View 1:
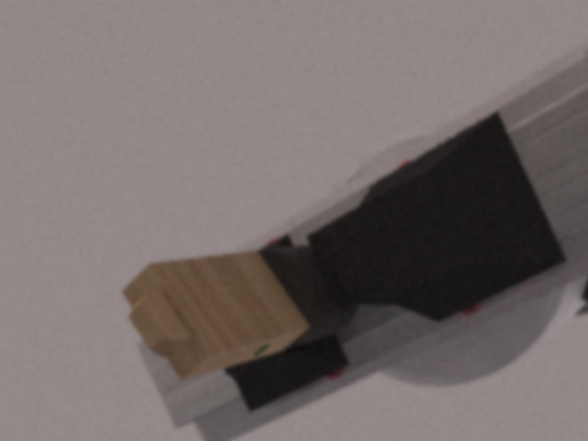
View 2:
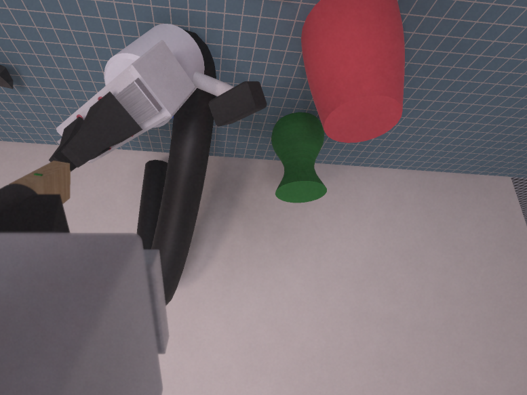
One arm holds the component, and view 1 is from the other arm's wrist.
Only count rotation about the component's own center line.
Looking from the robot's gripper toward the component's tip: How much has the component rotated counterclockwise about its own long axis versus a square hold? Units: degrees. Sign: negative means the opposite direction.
-11.1
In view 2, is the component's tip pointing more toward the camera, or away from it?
away
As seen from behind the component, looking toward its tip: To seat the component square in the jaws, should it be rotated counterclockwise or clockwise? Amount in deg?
11.1° counterclockwise
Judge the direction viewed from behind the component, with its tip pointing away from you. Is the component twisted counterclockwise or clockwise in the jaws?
clockwise
